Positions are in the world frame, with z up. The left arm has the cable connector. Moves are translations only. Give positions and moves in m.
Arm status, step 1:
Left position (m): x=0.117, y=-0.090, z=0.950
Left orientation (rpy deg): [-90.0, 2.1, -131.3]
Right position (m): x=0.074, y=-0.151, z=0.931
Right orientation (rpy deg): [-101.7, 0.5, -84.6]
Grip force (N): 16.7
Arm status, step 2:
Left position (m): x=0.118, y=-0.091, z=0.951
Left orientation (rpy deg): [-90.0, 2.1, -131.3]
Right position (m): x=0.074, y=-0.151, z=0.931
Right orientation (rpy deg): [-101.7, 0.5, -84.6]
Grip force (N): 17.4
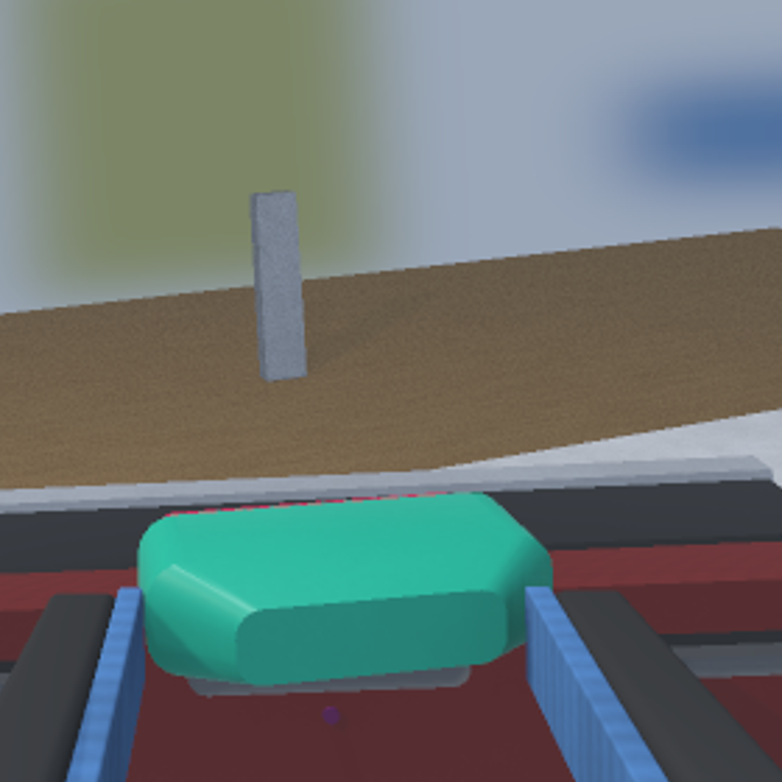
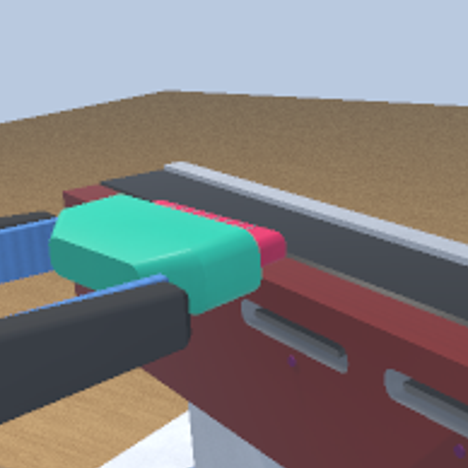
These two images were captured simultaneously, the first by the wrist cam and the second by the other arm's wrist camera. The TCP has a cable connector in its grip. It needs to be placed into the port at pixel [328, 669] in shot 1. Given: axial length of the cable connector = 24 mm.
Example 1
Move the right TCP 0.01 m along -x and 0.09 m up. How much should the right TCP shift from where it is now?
x=-0.010, y=0.000, z=0.090
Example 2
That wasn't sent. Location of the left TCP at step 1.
x=0.117, y=-0.090, z=0.950
